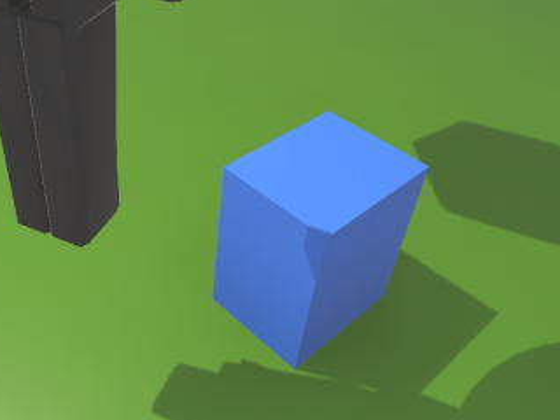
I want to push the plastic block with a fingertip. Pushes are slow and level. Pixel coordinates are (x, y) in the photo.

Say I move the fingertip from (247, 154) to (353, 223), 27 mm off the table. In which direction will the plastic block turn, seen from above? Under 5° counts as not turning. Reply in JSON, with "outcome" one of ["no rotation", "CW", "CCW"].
{"outcome": "CW"}
